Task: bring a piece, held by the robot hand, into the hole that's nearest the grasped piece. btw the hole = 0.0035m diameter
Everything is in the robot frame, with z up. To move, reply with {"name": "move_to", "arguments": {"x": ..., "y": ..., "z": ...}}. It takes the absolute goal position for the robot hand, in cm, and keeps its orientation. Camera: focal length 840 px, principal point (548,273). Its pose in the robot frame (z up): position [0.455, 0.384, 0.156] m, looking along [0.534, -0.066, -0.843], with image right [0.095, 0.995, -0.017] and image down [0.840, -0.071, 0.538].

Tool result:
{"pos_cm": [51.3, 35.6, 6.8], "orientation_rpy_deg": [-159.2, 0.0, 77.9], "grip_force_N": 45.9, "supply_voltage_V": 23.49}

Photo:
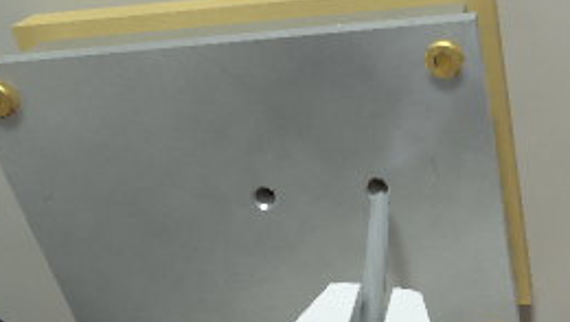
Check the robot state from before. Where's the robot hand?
[51.3, 35.6, 6.8]
